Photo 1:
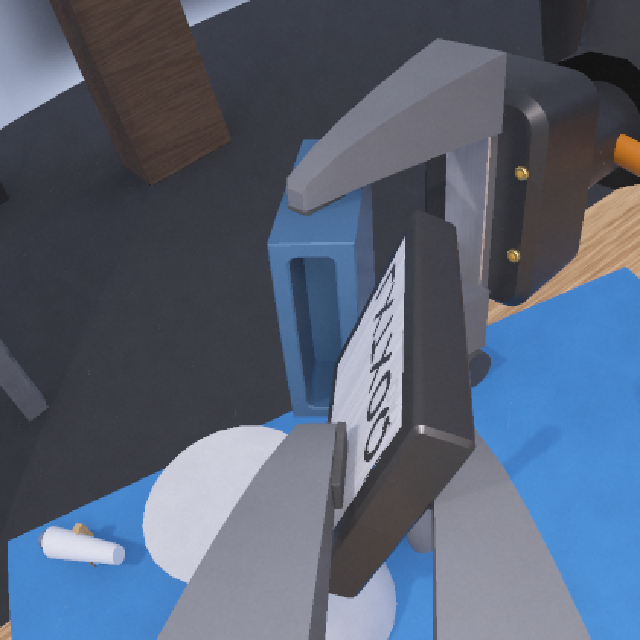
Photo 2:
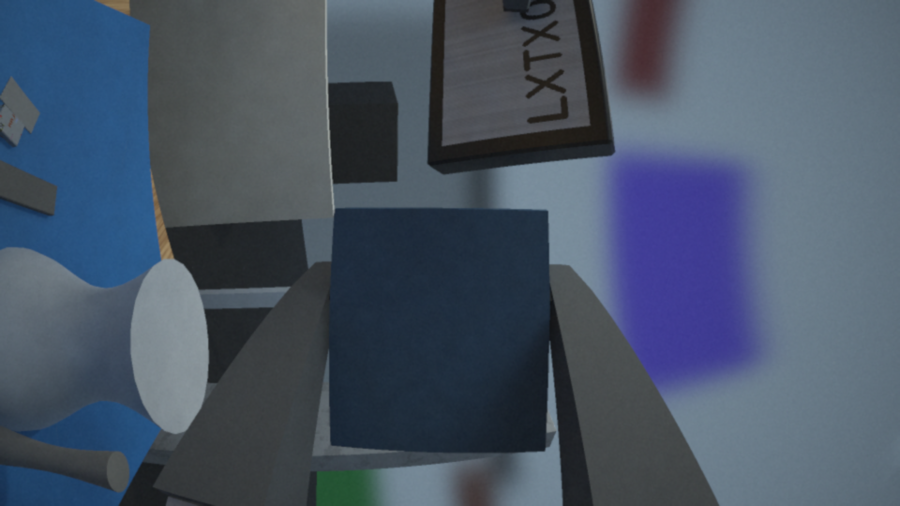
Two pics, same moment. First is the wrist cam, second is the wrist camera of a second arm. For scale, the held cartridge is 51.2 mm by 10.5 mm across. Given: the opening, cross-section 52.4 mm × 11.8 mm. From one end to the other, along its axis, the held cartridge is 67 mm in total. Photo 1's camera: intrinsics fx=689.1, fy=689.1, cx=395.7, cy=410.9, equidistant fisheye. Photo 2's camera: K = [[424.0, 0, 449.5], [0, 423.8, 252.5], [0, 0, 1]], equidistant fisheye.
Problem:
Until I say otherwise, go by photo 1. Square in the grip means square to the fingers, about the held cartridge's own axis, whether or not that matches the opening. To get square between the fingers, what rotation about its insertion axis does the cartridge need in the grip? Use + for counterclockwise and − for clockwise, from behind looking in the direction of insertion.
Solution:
25°

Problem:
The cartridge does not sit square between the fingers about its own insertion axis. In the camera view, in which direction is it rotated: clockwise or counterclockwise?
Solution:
Clockwise
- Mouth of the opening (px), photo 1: x=319, y=339
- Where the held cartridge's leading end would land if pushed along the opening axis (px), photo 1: x=391, y=274
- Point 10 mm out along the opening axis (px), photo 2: x=441, y=184

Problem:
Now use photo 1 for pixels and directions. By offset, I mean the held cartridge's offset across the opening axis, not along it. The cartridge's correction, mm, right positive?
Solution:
-17 mm

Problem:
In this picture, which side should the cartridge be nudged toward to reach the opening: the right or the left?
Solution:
It should be nudged toward the left.
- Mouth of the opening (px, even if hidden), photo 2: x=441, y=216
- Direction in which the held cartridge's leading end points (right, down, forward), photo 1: [0.02, -0.70, 0.71]

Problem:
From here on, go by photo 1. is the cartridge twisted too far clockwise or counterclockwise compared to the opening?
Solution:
clockwise

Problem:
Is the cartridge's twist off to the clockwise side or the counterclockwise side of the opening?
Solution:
clockwise

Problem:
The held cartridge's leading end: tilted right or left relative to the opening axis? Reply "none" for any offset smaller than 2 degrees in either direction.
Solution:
none

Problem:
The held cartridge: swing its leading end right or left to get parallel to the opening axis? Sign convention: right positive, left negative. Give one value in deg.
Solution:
0
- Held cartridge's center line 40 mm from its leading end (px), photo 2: x=512, y=38
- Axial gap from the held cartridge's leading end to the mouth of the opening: 11 mm
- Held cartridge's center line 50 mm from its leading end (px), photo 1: x=383, y=457
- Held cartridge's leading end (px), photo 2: x=518, y=159

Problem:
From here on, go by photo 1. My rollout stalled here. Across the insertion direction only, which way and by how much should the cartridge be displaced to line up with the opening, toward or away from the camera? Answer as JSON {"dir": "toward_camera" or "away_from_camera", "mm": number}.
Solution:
{"dir": "away_from_camera", "mm": 24}

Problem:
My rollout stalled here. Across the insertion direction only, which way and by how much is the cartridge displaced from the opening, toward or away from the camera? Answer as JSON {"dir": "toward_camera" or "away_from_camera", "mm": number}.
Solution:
{"dir": "toward_camera", "mm": 24}
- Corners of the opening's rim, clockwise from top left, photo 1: x=287, y=259, x=334, y=258, x=346, y=408, x=307, y=407
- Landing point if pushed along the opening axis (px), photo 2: x=520, y=200
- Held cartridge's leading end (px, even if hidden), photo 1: x=390, y=300

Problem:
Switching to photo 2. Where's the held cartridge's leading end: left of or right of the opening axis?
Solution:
Right

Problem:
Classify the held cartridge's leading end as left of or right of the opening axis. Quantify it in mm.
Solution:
Right, 22 mm
